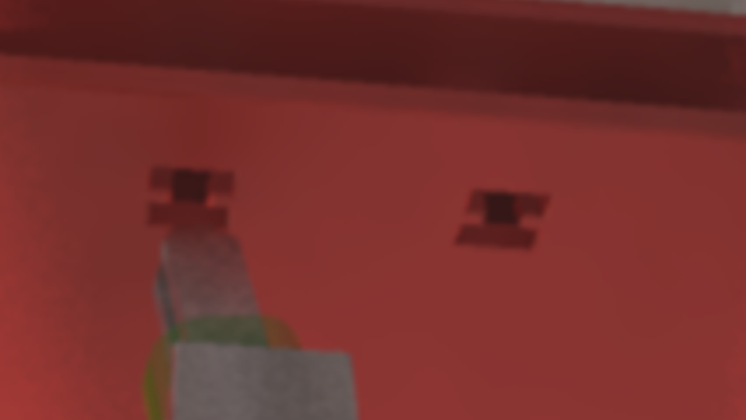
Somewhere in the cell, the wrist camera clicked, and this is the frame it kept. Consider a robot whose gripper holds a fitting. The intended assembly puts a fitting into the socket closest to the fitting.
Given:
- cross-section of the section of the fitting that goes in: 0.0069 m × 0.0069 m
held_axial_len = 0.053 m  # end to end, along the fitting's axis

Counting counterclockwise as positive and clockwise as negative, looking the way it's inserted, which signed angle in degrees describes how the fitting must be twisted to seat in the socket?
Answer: 6°

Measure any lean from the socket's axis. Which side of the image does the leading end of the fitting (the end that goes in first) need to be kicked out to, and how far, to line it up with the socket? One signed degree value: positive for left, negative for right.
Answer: -11°

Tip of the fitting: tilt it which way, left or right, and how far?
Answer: 11° to the right
